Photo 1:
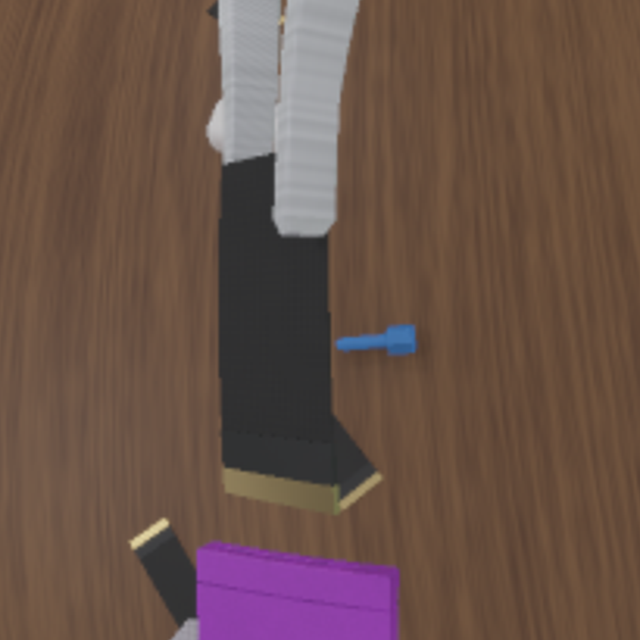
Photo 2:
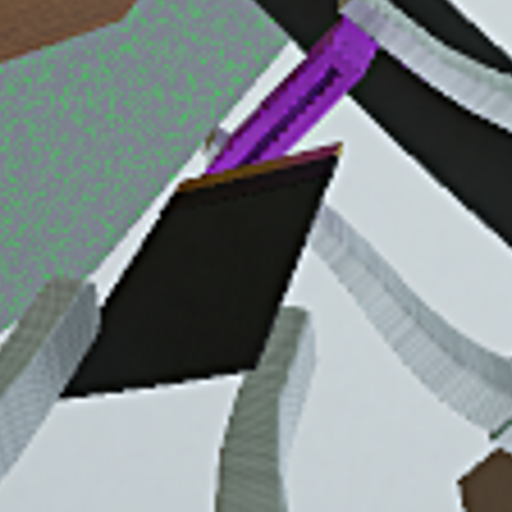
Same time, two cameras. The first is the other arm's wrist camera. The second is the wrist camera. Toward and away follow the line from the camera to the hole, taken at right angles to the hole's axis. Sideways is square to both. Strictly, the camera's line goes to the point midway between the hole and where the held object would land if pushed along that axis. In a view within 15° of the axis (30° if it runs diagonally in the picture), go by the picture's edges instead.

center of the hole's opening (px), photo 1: (295, 559)
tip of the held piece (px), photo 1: (278, 502)
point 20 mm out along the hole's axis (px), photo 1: (299, 427)
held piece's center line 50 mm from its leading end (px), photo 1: (272, 163)
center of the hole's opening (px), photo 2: (278, 128)
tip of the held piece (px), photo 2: (260, 165)
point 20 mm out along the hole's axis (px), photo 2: (246, 178)
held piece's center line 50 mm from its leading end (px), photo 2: (150, 377)
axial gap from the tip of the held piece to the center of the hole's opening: 0.009 m
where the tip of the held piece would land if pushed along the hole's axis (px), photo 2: (273, 144)
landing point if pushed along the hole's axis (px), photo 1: (277, 558)
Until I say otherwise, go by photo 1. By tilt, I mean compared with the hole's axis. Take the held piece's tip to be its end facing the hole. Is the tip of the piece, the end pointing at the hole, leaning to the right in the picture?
Yes
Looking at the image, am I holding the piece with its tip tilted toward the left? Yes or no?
No
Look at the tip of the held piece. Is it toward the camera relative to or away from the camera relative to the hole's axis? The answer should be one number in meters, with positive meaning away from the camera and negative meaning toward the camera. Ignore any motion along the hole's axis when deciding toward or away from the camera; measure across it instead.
0.000
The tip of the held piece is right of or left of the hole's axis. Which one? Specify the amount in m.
left, 0.003 m
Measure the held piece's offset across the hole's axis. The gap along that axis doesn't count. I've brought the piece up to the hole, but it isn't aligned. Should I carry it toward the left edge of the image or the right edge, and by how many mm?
The right edge, 3 mm
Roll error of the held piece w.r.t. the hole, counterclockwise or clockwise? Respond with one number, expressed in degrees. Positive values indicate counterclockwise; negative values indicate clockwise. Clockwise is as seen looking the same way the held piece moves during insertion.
-28
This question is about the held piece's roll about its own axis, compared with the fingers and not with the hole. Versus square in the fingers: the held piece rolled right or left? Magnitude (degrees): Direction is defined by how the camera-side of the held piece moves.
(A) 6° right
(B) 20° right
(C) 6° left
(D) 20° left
B
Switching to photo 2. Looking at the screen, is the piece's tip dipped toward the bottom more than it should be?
No
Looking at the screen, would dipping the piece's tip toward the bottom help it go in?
Yes
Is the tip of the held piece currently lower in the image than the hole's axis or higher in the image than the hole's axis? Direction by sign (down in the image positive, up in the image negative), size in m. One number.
0.003
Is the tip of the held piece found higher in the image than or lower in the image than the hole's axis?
lower
